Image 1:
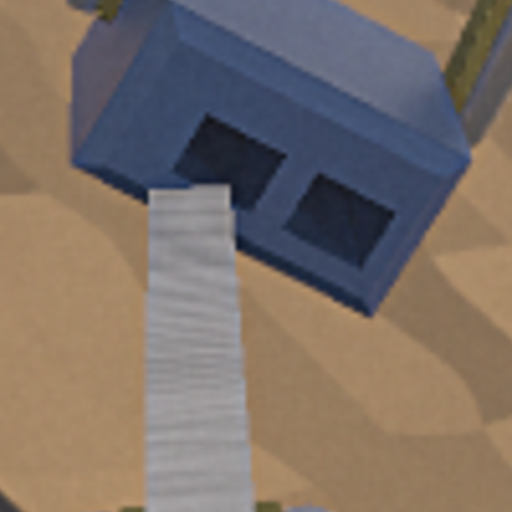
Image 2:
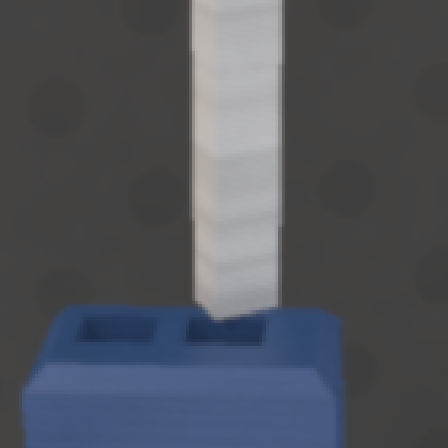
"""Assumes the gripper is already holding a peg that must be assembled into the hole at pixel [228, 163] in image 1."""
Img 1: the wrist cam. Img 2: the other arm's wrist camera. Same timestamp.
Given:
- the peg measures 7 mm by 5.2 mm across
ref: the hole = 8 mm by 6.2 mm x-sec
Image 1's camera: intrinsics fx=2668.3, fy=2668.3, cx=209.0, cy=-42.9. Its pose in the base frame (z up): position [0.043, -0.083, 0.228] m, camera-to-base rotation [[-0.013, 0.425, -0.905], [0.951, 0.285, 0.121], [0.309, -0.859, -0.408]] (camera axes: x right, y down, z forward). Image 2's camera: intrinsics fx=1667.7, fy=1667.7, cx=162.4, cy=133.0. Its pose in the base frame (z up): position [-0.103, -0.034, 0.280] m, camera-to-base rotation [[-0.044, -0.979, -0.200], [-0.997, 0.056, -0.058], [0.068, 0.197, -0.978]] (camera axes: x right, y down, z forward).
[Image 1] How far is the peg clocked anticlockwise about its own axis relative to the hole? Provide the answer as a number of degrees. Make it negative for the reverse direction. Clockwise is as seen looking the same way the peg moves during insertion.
32

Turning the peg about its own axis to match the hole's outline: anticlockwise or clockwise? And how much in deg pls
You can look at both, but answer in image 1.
clockwise, 32°

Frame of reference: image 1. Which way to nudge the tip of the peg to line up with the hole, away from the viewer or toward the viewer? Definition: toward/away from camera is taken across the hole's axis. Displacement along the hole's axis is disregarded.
toward

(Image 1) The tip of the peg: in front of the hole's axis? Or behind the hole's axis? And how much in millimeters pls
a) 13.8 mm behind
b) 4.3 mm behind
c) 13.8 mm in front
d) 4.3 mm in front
b

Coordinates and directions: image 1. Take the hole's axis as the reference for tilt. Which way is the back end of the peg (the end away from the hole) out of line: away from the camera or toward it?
Toward it

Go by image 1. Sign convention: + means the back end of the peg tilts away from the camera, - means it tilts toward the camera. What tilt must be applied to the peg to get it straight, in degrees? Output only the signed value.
+2
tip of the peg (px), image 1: [189, 216]
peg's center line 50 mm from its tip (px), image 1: [199, 491]
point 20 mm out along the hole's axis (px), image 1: [241, 261]
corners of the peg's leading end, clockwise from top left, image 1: [147, 189], [229, 186], [231, 242], [150, 245]
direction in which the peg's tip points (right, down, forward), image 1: [-0.02, -0.28, 0.96]
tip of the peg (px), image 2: [236, 303]
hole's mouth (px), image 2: [225, 330]
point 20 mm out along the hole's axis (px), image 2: [218, 143]
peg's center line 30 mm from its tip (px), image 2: [236, 25]
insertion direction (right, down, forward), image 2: [0.05, 0.94, 0.33]
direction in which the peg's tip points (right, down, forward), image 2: [0.02, 0.94, 0.35]
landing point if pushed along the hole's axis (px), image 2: [236, 306]
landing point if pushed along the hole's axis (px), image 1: [189, 214]

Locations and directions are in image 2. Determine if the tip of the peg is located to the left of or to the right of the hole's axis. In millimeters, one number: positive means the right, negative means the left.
1.2

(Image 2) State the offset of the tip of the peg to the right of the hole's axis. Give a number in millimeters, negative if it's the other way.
1.2
